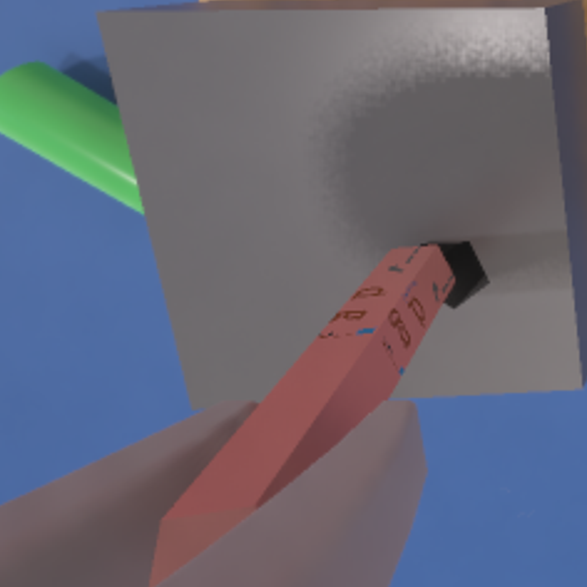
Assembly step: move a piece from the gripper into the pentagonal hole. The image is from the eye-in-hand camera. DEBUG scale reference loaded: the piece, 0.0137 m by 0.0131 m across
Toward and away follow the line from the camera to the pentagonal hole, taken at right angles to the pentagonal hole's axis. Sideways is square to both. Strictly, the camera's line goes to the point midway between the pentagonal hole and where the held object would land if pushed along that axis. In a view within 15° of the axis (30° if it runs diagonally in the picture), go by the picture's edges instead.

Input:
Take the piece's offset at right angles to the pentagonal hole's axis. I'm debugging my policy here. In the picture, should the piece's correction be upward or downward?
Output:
Downward

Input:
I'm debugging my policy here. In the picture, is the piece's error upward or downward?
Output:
Upward

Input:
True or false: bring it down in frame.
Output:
True

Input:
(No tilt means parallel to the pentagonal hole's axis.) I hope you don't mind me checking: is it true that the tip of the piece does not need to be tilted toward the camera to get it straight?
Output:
No

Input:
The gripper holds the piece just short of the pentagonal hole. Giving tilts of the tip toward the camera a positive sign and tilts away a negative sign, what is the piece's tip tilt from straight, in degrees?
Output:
-7.6°

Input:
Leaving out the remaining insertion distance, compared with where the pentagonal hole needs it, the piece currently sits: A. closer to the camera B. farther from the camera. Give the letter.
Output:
B

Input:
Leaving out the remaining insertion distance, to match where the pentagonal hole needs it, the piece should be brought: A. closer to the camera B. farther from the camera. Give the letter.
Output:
A

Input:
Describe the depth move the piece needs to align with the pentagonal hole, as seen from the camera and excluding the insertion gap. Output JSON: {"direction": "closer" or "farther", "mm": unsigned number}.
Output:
{"direction": "closer", "mm": 3}
